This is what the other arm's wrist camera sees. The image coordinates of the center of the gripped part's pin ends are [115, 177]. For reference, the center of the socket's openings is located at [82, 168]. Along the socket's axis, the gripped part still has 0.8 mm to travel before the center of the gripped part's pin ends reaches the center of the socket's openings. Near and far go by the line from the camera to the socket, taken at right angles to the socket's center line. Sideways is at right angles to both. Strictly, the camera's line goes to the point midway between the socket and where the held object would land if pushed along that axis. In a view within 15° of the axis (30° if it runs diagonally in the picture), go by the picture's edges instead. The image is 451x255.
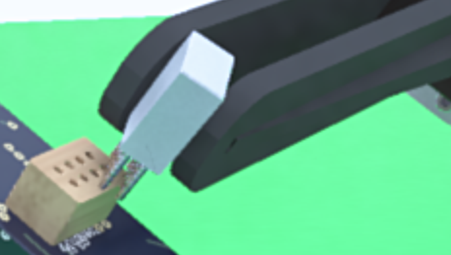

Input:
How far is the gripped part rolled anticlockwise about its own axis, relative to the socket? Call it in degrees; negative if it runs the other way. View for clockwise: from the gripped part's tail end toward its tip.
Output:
23.8
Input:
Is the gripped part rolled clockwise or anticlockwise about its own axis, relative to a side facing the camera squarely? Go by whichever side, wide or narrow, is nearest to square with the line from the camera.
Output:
anticlockwise
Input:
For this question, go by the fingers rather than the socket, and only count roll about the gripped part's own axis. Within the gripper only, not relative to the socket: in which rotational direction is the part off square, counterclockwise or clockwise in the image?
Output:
Counterclockwise
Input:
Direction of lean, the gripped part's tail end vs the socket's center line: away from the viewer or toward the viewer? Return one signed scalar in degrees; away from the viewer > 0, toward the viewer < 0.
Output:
-1.4
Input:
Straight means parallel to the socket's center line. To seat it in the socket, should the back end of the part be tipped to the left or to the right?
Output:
left
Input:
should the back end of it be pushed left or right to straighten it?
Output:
left
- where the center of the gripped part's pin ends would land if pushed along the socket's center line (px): [113, 181]
